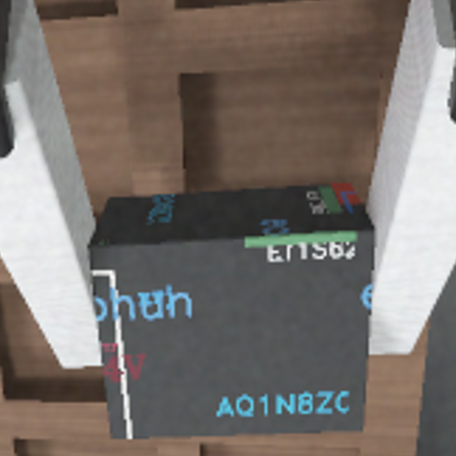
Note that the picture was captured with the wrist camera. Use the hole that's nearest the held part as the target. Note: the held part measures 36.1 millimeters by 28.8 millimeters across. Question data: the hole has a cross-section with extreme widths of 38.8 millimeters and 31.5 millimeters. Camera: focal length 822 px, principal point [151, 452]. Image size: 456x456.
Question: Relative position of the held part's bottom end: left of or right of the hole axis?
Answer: Left

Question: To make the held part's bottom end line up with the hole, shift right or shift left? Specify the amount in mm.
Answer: Right, 3.8 mm

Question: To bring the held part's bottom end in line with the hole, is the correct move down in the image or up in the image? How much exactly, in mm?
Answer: Up, 9.3 mm

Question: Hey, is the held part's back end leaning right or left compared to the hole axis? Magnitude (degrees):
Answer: Right, 6.6°

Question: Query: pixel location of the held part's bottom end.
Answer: [230, 281]

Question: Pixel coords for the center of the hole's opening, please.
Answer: [277, 152]

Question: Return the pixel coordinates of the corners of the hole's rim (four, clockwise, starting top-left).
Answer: [178, 73], [381, 61], [371, 227], [187, 232]

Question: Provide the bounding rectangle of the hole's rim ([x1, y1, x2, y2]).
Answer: [178, 61, 381, 232]

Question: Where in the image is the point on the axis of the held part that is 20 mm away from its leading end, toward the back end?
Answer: [232, 332]

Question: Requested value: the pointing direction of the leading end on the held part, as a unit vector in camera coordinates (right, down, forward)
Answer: [0.07, -0.52, 0.85]

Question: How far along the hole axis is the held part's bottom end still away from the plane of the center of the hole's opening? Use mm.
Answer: Hard to tell from nearly end-on: about 34 to 53 mm. A look from the side would settle it.

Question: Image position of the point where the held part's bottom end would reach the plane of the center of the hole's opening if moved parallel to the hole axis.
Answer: [255, 198]
